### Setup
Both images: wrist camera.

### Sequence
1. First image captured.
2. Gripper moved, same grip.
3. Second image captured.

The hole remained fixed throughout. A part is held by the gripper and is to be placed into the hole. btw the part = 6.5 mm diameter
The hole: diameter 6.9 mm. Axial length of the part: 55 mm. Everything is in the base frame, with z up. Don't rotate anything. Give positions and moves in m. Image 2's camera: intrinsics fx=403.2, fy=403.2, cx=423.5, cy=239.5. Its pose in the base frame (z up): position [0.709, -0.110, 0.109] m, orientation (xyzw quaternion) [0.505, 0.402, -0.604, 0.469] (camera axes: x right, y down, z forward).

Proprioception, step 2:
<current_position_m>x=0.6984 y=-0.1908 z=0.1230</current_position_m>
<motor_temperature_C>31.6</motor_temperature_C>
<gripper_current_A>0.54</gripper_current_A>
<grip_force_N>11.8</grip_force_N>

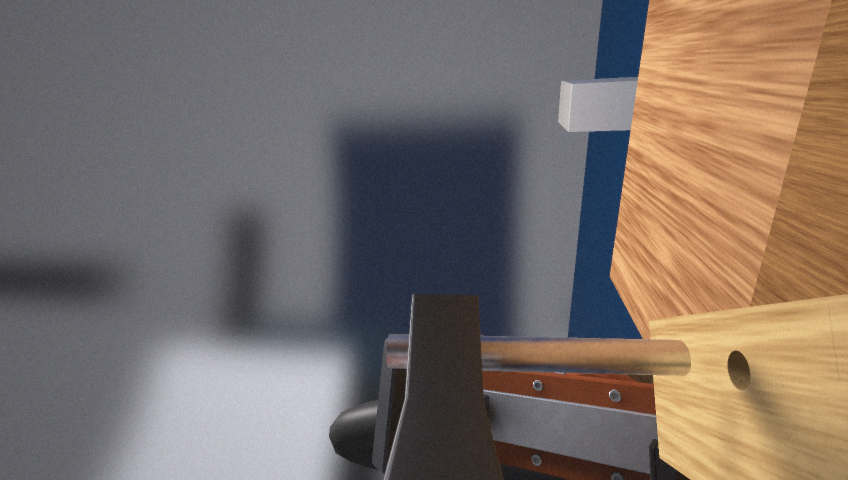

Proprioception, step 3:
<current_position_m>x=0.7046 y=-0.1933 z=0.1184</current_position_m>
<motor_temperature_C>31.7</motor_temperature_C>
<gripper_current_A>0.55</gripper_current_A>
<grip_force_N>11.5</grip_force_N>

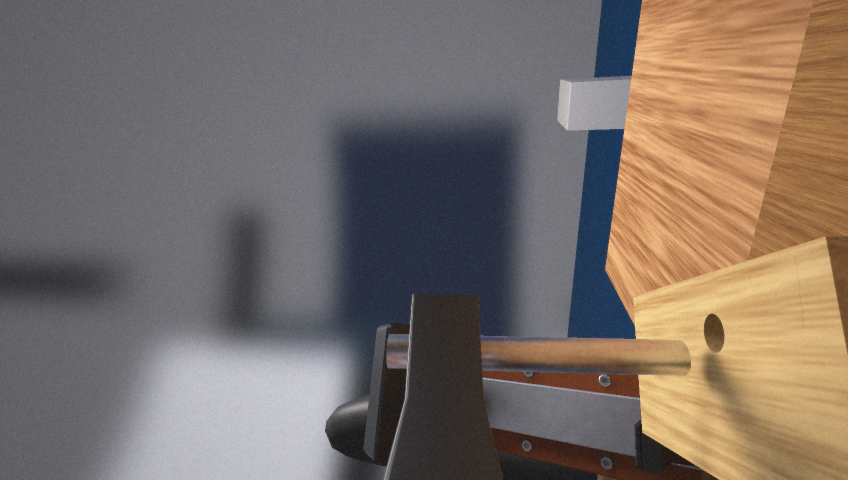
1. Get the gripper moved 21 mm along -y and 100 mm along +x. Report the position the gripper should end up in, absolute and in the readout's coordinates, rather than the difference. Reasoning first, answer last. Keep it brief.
Now at x=0.7046 y=-0.1933 z=0.1184
Move by x=0.1000 y=-0.0210 z=0.0000
x: 0.7046 + 0.1000 = 0.8046
y: -0.1933 - 0.0210 = -0.2143
z: 0.1184 + 0.0000 = 0.1184
Answer: x=0.8046 y=-0.2143 z=0.1184
